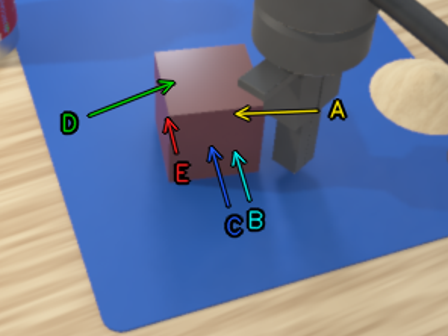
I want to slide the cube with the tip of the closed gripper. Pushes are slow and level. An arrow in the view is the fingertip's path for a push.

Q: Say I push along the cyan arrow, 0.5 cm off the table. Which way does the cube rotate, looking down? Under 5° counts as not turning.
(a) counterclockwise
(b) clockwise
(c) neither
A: a

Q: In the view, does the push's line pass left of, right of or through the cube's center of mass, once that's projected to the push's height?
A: Right of it

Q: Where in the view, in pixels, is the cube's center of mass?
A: [207, 112]

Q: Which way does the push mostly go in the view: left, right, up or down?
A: up

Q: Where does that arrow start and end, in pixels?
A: From [249, 200] to [235, 152]
